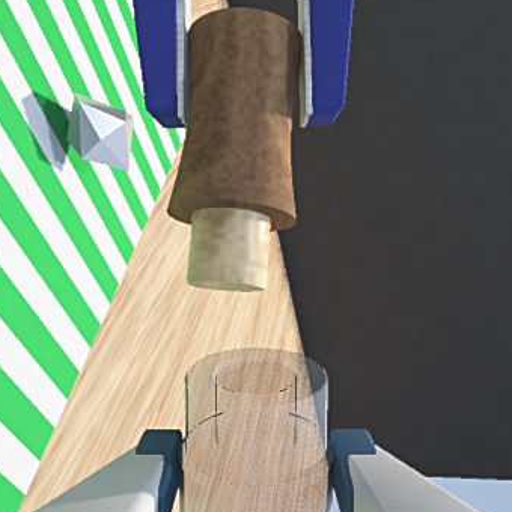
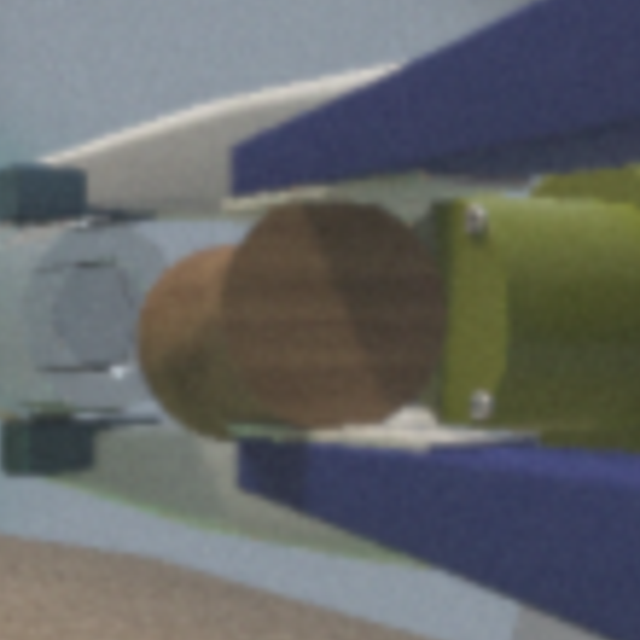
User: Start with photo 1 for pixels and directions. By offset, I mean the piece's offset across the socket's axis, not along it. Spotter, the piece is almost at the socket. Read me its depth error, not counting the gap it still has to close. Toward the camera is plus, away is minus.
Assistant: +3 mm
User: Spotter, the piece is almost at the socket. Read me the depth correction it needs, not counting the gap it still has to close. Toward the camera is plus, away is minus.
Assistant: -3 mm
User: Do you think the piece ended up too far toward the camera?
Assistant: Yes
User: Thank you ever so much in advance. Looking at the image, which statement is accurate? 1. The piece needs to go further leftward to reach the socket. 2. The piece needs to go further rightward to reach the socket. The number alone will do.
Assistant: 2
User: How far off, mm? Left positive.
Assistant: 6 mm
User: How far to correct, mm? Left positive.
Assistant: -6 mm
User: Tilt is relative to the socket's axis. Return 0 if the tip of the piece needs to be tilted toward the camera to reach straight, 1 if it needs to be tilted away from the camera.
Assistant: 1
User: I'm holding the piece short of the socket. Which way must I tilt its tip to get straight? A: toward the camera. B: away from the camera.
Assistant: B
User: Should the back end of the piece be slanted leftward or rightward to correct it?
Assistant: It should be slanted leftward.
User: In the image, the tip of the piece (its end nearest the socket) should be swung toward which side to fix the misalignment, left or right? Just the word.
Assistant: right
